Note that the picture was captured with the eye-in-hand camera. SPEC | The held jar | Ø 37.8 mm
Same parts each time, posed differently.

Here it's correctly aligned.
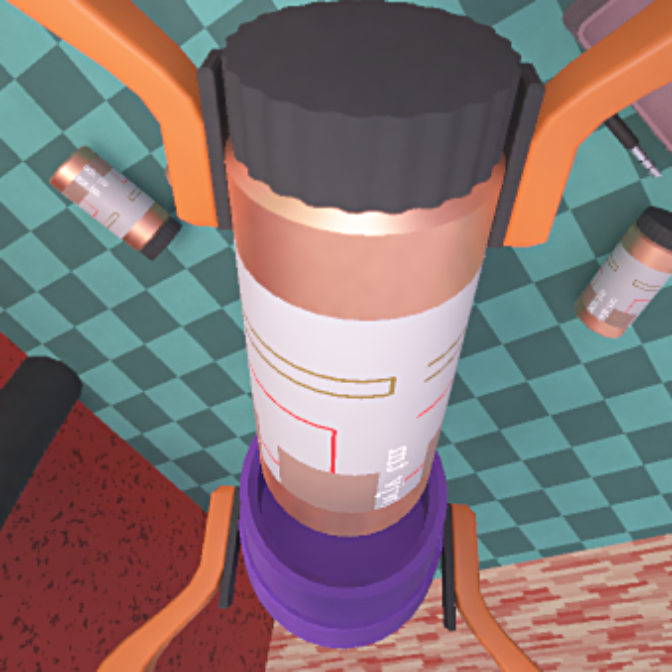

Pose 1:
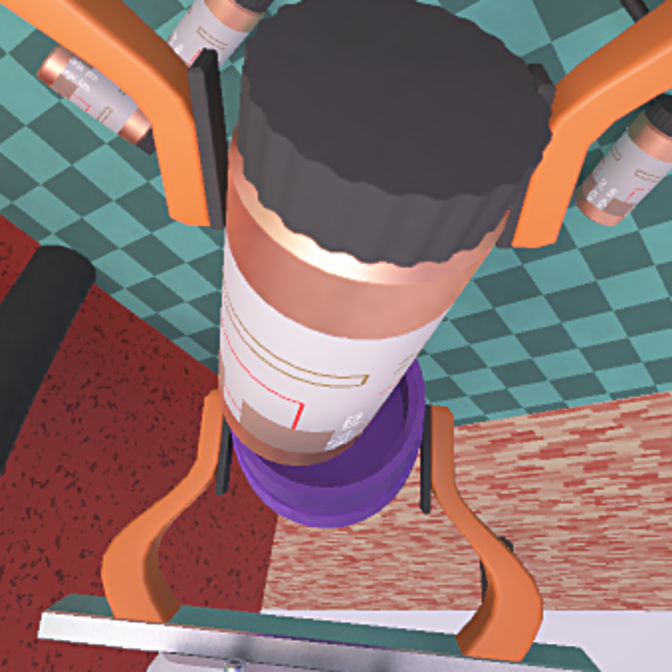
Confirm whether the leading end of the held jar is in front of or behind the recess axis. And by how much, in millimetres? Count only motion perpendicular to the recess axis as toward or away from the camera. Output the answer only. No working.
0 mm
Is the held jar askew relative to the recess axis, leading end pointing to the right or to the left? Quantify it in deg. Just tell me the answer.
10 deg left

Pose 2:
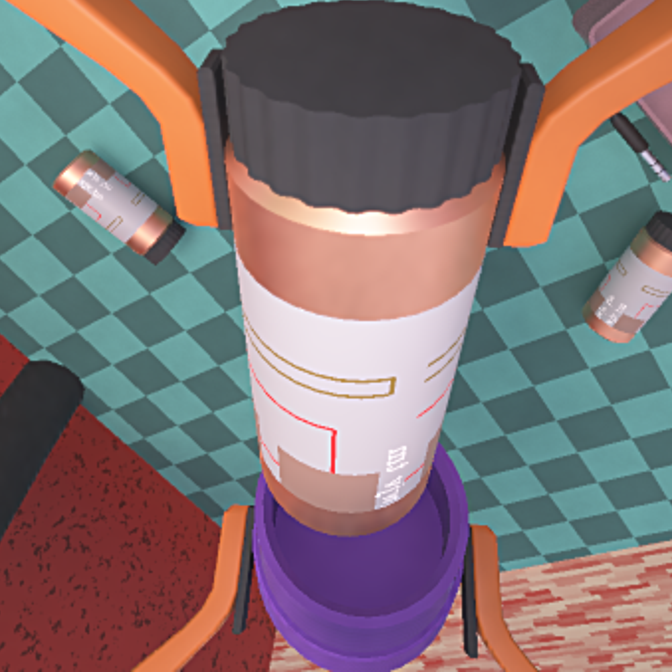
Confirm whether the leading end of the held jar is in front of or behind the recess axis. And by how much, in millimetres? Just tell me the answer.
4 mm behind
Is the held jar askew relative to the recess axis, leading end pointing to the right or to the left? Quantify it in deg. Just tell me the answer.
0 deg

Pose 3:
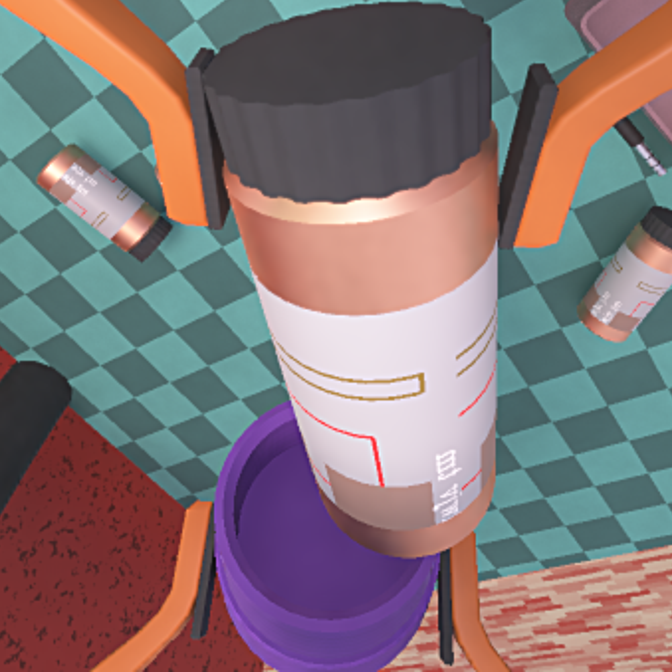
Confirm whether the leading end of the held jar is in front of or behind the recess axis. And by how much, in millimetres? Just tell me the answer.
6 mm behind
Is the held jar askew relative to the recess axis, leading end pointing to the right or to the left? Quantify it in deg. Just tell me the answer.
10 deg right

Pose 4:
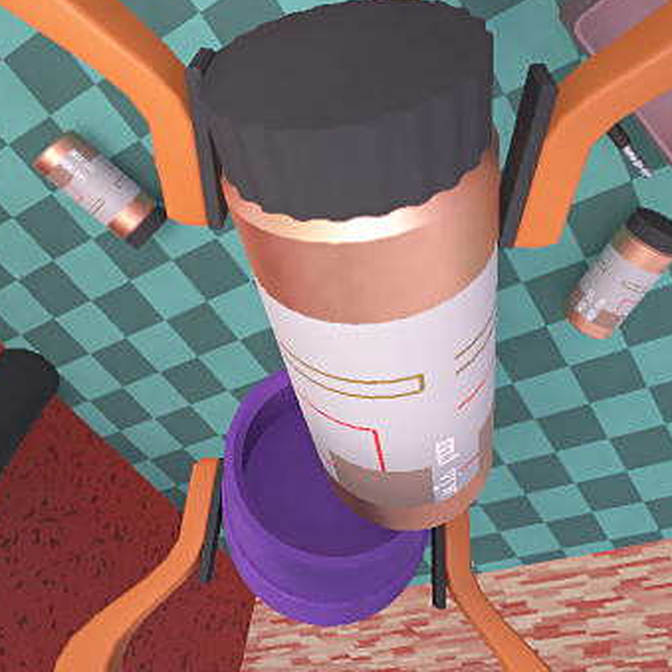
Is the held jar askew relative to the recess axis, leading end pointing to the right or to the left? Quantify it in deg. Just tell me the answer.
12 deg right

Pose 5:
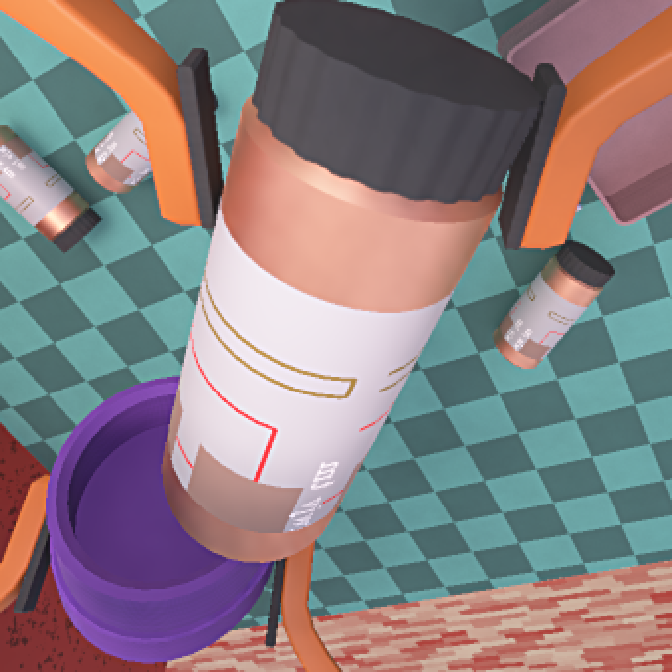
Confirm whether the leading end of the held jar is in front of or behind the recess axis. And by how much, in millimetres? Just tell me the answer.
5 mm in front
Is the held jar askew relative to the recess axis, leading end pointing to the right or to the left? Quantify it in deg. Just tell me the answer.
9 deg left

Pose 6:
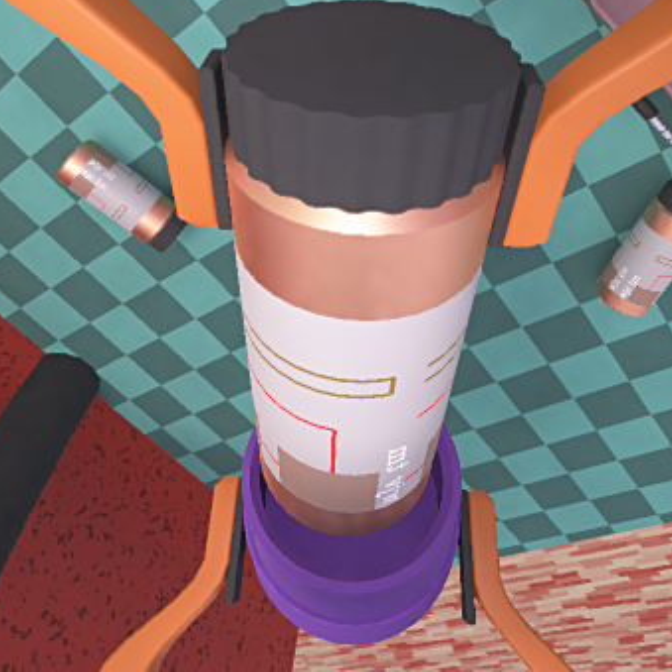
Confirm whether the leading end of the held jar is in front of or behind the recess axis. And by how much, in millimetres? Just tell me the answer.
2 mm behind
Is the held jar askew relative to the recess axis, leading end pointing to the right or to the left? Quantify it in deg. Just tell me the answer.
3 deg left
